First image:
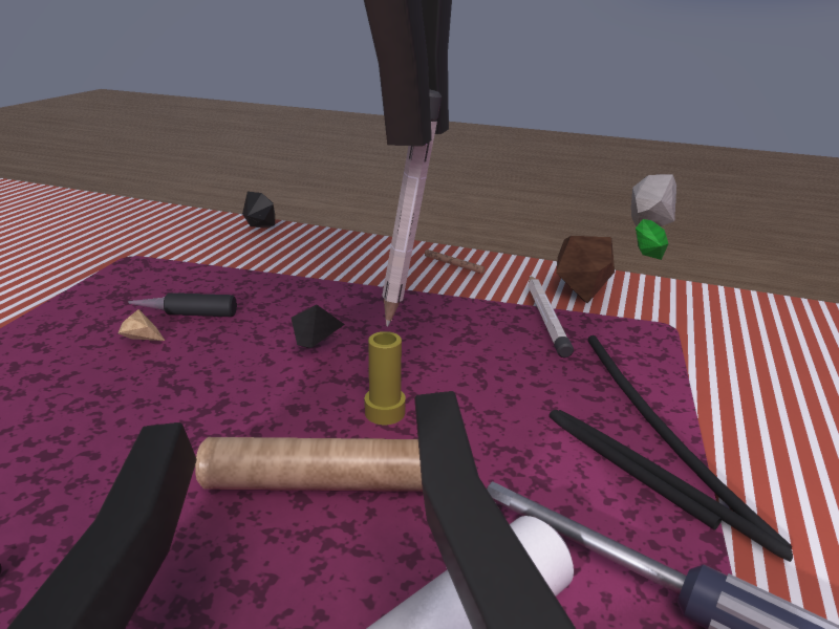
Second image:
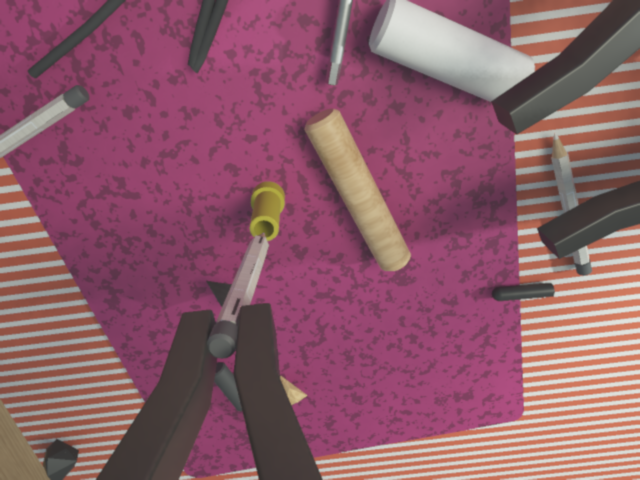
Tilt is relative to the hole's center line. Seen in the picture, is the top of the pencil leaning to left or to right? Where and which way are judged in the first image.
right

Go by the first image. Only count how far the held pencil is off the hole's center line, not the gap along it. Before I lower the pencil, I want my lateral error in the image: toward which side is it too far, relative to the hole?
The right.

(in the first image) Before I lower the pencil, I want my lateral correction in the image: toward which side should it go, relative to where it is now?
The left.

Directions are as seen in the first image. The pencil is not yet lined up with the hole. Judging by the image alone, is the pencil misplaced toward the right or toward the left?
Toward the right
